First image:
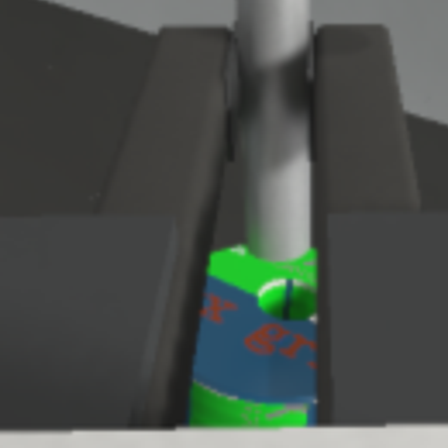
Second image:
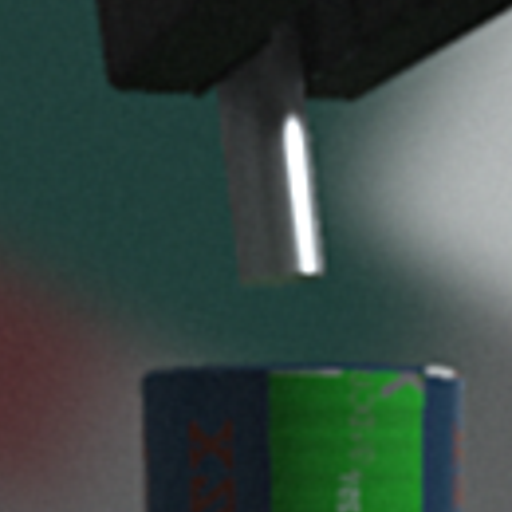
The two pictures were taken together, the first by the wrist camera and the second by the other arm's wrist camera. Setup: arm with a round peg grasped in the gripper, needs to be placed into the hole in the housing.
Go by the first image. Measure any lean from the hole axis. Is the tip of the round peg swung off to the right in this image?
Yes.

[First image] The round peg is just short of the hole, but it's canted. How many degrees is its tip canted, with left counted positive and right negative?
-6°

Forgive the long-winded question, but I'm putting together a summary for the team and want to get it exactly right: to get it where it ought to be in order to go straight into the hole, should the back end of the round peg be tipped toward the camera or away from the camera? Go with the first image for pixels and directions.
Toward

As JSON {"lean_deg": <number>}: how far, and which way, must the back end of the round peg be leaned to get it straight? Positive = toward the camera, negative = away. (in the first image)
{"lean_deg": 2}
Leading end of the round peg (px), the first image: (278, 243)
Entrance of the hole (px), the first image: (290, 299)
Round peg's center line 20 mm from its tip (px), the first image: (274, 102)
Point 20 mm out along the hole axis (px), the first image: (304, 171)
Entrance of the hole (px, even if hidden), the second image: (302, 376)
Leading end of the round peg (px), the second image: (282, 279)
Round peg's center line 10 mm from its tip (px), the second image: (269, 172)
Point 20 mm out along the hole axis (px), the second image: (300, 167)
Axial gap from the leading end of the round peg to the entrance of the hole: 9.2 mm
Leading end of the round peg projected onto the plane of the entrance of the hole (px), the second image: (283, 375)
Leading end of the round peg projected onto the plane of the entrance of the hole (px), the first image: (272, 300)
